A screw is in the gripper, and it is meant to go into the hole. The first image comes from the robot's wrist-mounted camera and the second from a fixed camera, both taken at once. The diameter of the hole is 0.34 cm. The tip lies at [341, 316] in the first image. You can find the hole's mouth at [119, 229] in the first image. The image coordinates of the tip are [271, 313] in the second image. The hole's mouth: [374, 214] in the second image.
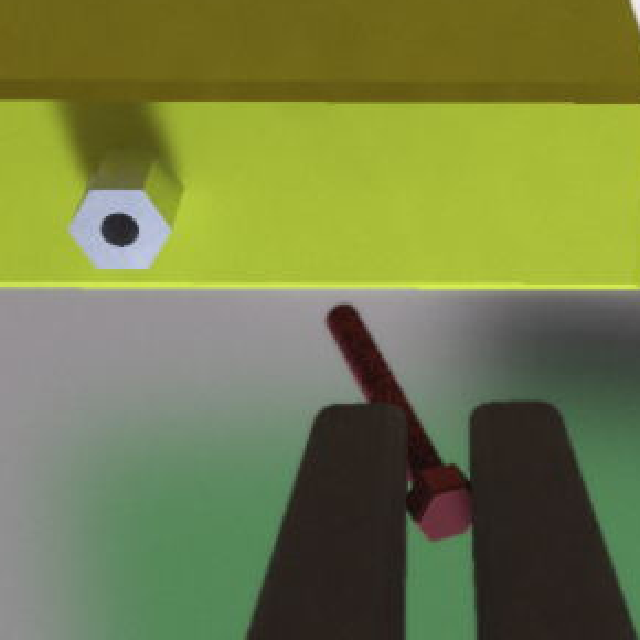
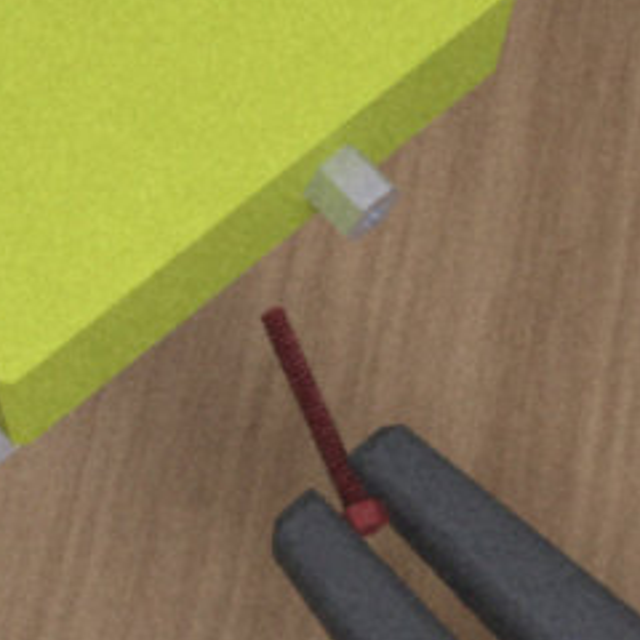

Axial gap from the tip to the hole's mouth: 0.34 cm

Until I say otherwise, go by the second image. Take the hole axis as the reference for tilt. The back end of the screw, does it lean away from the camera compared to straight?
No
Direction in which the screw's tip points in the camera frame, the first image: [-0.35, -0.34, 0.87]
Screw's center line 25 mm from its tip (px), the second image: [361, 516]
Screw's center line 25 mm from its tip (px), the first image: [441, 500]
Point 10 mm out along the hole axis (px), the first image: [96, 292]
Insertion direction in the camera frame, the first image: [-0.01, -0.36, 0.93]
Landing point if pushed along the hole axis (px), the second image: [251, 292]

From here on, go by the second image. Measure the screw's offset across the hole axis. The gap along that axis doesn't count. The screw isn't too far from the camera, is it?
No, it isn't.

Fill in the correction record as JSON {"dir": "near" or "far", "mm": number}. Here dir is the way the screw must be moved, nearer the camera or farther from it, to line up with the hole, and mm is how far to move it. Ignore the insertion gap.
{"dir": "far", "mm": 12.9}
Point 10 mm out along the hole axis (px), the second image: [434, 273]

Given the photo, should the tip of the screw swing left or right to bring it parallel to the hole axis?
Left

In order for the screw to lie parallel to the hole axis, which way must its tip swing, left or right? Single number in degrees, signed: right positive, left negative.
-19
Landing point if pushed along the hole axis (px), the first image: [343, 295]
